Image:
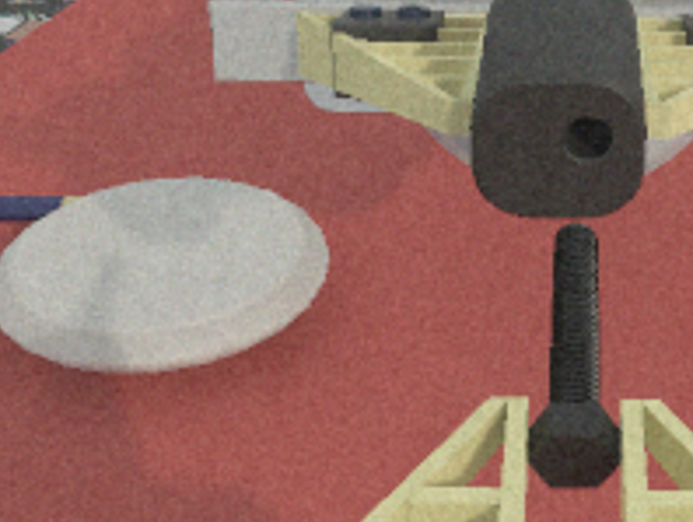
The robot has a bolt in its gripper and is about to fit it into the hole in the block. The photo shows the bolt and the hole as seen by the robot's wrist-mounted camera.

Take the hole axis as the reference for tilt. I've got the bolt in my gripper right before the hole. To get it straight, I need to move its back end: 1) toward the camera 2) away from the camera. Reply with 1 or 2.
1
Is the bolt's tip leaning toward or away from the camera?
It's leaning toward the camera.
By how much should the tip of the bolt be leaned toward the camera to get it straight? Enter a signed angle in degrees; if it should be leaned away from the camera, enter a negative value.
-4°
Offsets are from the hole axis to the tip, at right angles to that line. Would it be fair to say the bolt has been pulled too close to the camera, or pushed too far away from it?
pulled
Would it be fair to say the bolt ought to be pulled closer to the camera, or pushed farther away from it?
pushed
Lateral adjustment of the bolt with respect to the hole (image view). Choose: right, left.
Right
